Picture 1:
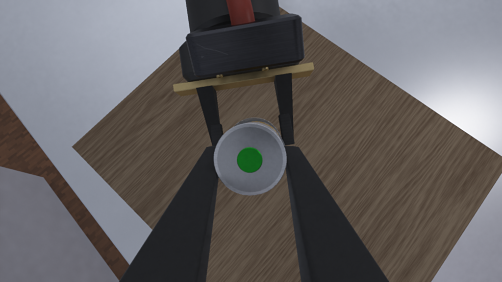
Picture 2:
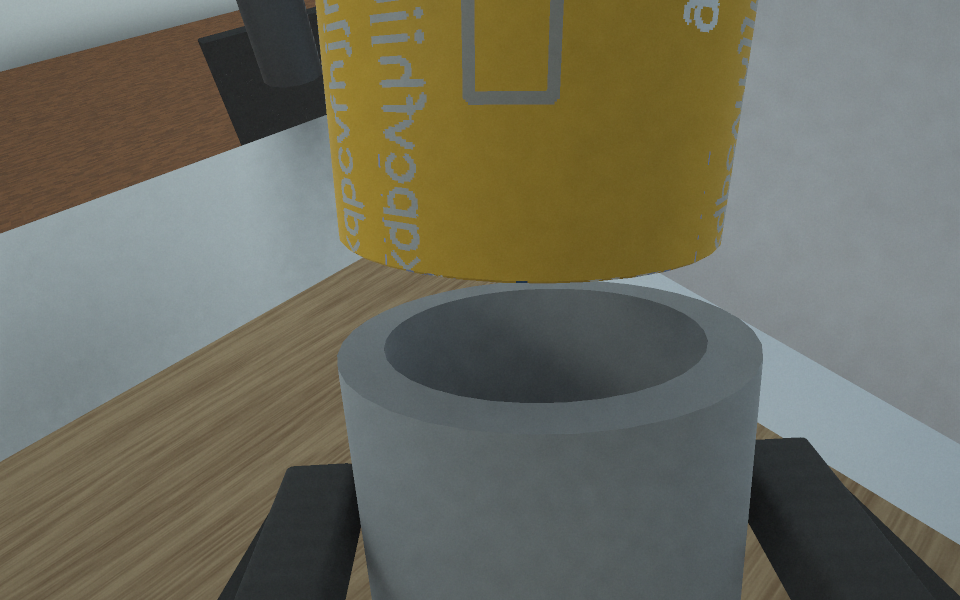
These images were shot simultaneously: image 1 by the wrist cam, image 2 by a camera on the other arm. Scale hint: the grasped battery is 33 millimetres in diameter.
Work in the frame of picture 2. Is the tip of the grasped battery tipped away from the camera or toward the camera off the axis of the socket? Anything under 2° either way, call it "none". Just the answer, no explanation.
Away

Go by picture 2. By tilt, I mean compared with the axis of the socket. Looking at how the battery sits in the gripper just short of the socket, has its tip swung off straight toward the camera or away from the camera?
Its tip has swung 4° away from the camera.

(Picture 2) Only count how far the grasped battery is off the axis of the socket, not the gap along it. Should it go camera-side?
No.

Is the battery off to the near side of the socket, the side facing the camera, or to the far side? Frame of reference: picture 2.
near

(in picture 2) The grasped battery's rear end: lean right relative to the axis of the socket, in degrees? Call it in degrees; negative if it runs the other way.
+3

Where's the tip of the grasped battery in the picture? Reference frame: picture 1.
(256, 146)

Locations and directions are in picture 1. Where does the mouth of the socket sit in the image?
(254, 155)

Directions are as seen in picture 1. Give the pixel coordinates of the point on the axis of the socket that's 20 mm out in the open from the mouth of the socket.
(255, 161)

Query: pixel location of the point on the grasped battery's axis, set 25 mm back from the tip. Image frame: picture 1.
(254, 150)

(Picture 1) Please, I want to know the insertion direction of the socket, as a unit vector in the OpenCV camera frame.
[0.00, -0.15, 0.99]

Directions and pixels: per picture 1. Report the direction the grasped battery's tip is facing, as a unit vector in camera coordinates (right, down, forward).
[0.06, -0.08, 0.99]

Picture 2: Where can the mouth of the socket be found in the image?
(540, 330)

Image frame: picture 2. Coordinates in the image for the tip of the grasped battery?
(525, 227)

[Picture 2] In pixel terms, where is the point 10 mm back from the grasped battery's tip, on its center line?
(527, 111)

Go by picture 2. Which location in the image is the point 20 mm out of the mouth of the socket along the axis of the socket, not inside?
(534, 147)

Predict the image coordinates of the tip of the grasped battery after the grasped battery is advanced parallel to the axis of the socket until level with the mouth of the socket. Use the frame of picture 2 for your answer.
(530, 361)

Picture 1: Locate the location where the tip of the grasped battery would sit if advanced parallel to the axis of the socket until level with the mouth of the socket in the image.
(255, 143)
